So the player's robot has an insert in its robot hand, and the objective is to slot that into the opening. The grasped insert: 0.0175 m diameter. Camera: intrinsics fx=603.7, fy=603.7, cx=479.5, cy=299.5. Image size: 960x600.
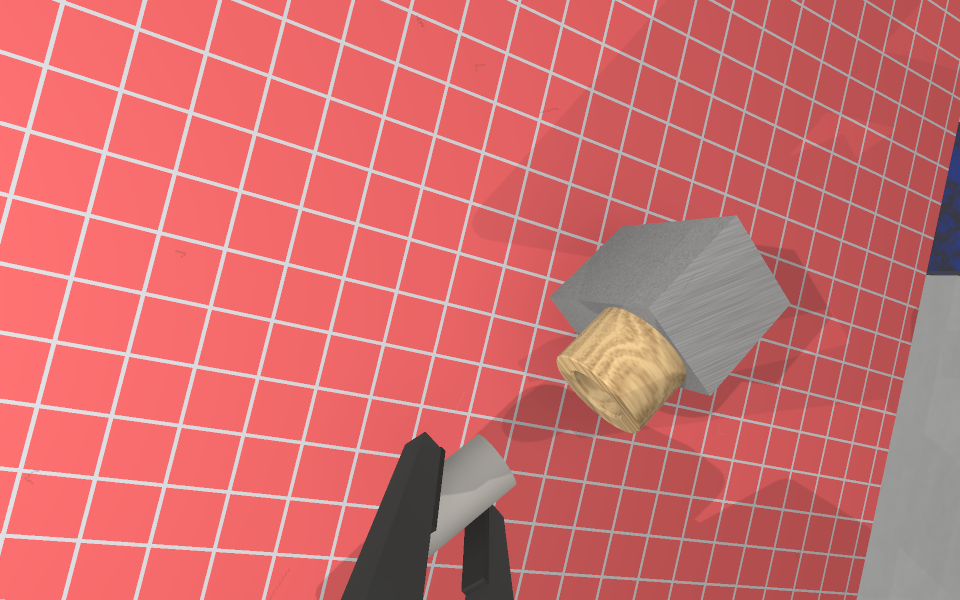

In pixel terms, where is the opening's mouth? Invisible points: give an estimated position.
(595, 395)
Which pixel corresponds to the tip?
(496, 459)
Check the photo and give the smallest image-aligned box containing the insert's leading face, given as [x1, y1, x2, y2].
[477, 434, 516, 485]
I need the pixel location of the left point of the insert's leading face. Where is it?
(477, 434)
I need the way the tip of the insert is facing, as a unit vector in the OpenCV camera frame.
[0.78, -0.55, 0.30]
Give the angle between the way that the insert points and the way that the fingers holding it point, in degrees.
60.3°
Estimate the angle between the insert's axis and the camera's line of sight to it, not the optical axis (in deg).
80.1°
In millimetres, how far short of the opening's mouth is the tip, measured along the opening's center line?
34 mm
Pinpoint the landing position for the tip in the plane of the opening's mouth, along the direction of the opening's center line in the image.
(575, 377)
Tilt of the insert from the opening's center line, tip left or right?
right
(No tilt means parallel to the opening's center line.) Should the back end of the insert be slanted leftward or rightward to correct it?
It should be slanted rightward.
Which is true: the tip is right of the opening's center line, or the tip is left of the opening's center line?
left
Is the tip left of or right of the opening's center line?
left
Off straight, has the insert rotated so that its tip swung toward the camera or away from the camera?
Away from the camera
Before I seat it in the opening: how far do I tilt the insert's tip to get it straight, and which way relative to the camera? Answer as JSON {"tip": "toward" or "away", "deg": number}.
{"tip": "toward", "deg": 5.2}
